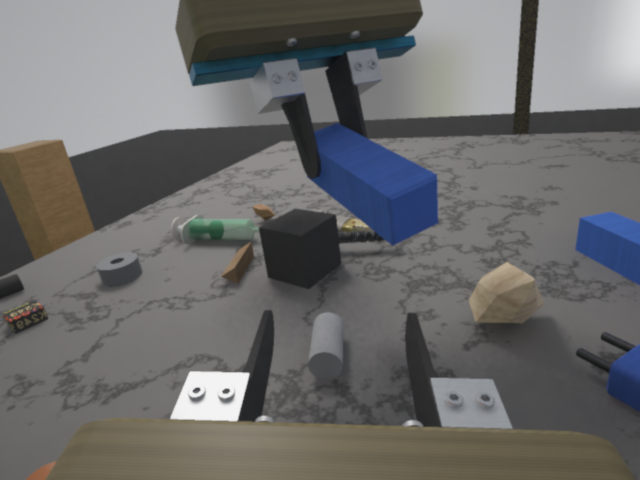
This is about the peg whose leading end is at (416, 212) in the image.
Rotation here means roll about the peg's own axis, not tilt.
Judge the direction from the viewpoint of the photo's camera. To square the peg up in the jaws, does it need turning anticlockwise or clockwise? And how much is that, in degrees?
9° clockwise
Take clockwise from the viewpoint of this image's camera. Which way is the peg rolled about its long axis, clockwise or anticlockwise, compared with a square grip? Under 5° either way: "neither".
anticlockwise
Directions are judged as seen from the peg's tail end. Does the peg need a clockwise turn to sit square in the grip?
no
